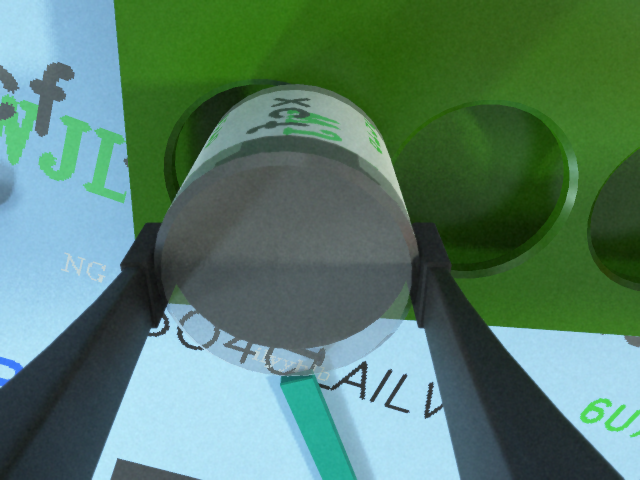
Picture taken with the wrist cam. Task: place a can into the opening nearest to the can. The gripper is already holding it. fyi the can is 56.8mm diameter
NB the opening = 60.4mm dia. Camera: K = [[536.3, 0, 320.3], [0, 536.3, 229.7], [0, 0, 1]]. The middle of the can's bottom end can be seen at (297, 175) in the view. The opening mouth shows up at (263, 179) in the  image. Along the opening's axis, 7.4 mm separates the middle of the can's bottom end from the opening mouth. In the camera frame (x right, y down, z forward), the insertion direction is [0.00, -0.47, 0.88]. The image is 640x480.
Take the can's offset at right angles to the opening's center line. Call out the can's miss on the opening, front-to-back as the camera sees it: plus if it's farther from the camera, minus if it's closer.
-6.5 mm

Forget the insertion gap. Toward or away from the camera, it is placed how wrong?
Too much toward the camera
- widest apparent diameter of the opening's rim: 188 px
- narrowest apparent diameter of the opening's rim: 171 px
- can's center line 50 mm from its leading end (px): (288, 261)
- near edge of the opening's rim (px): (278, 87)
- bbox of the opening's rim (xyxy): [170, 86, 357, 259]
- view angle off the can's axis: 22.6°
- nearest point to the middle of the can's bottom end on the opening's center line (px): (261, 188)
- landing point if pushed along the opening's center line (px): (298, 166)
